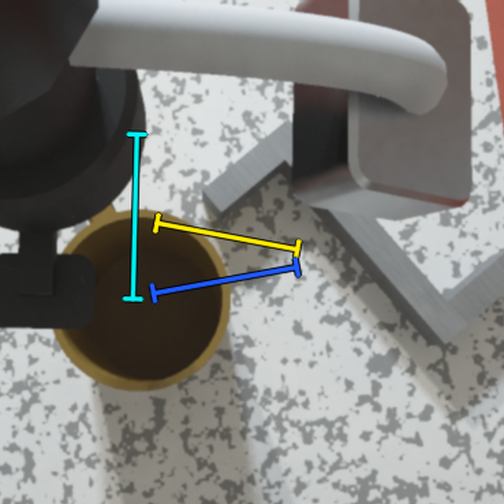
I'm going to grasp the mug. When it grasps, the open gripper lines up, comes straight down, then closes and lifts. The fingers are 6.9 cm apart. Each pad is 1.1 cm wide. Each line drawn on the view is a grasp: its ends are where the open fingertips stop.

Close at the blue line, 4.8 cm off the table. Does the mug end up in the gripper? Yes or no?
Yes
